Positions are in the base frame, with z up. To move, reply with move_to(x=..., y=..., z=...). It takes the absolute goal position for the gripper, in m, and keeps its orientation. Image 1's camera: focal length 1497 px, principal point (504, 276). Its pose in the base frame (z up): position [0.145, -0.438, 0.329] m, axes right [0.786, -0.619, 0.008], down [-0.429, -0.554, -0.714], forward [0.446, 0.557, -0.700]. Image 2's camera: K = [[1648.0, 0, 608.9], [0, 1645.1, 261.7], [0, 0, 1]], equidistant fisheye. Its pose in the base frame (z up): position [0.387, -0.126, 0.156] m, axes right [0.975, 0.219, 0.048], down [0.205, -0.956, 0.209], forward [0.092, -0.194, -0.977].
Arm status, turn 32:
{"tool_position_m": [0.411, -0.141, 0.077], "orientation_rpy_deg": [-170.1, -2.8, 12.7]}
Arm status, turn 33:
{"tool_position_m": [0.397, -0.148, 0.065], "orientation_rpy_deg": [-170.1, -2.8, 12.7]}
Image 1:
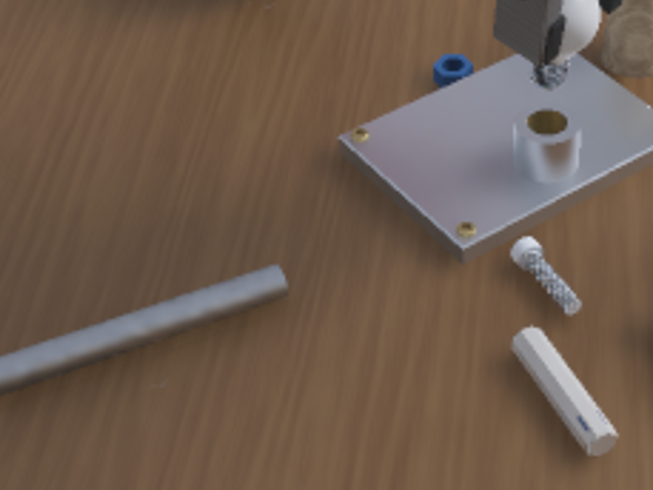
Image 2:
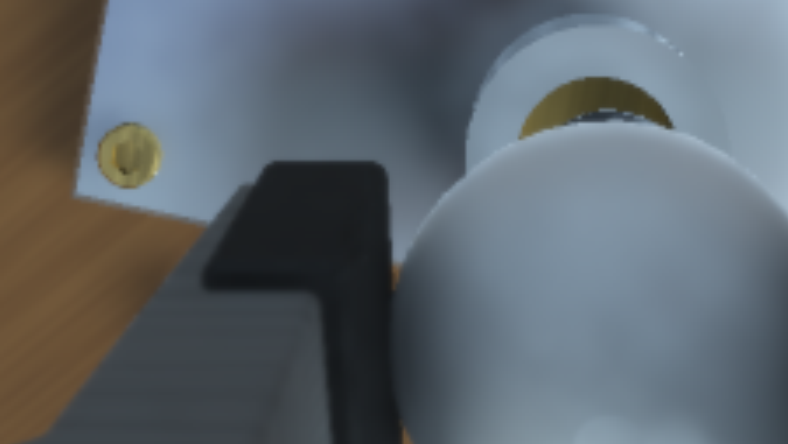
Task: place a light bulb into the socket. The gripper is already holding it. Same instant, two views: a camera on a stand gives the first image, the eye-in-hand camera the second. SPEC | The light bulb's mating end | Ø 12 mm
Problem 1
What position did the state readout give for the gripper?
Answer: [0.397, -0.148, 0.065]
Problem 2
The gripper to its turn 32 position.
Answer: move_to(x=0.411, y=-0.141, z=0.077)
